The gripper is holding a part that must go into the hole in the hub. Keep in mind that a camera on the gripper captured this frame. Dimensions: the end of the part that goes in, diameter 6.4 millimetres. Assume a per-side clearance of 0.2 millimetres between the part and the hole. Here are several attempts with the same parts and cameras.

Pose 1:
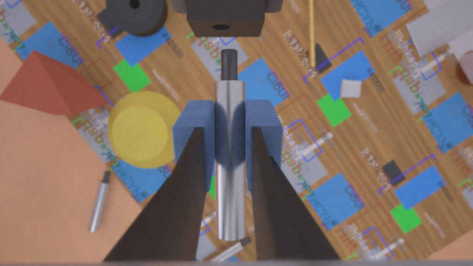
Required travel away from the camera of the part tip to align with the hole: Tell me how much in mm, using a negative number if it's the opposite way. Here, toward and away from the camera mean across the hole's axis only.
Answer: -2
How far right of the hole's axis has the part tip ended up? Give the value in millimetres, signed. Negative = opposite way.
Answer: 3
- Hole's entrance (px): [221, 27]
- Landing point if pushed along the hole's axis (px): [229, 29]
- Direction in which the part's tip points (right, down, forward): [-0.01, -1.00, -0.05]
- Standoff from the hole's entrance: 8 mm

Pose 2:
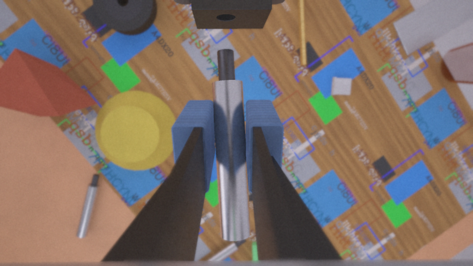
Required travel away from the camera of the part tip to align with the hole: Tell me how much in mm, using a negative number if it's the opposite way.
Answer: -6
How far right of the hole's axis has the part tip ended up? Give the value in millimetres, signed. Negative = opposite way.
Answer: -1
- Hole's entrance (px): [225, 17]
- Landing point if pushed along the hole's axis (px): [224, 23]
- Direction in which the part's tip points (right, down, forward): [-0.06, -1.00, -0.03]
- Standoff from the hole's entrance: 10 mm

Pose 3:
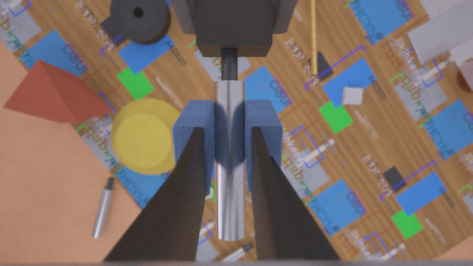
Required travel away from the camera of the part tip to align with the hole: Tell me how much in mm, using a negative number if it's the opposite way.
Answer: 0
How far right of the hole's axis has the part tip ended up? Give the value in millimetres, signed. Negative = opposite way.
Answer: 0
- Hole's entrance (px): [229, 50]
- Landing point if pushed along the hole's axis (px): [229, 50]
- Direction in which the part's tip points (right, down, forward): [-0.01, -1.00, -0.05]
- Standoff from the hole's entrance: 0 mm

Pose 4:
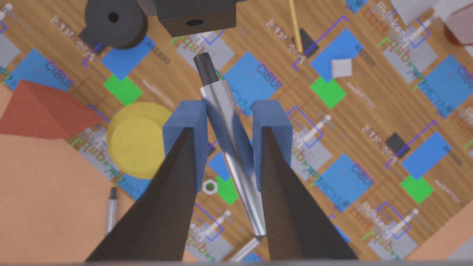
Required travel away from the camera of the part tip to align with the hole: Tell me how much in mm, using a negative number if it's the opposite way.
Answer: -3
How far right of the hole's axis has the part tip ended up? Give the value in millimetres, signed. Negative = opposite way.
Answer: 0
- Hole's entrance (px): [195, 23]
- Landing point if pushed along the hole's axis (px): [195, 25]
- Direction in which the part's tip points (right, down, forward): [-0.35, -0.93, -0.06]
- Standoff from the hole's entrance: 11 mm

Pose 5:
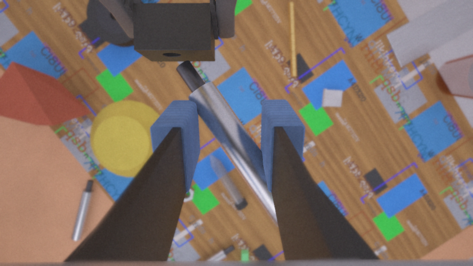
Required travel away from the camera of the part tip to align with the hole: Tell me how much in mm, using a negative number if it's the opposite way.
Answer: -2
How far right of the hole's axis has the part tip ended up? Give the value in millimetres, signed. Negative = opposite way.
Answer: 4
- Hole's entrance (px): [172, 55]
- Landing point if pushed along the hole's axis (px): [182, 56]
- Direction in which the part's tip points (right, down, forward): [-0.57, -0.82, 0.01]
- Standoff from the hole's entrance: 3 mm

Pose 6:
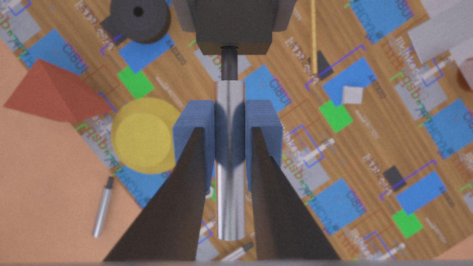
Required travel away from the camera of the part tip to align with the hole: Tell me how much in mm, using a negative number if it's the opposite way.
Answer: 0
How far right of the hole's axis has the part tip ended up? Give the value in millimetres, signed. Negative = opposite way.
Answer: 0
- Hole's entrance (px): [229, 47]
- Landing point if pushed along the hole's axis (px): [229, 47]
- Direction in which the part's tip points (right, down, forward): [-0.01, -1.00, -0.05]
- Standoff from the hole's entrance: 1 mm

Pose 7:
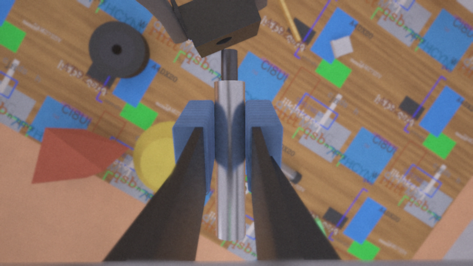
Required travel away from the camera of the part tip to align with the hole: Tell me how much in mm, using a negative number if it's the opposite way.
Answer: 6
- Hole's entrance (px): [224, 41]
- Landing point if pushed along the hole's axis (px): [223, 37]
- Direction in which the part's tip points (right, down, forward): [-0.01, -1.00, -0.05]
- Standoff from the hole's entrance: 5 mm

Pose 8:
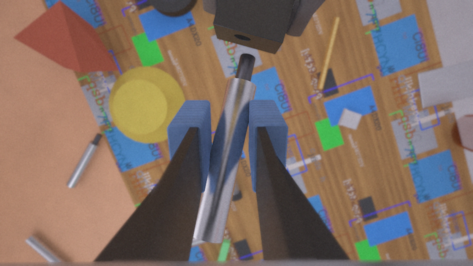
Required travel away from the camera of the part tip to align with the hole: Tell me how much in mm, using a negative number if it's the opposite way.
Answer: -2
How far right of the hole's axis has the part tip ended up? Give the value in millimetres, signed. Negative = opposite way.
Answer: 4
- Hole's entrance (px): [242, 37]
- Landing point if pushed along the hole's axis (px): [252, 41]
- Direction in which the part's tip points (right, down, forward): [0.21, -0.96, 0.18]
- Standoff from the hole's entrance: 6 mm
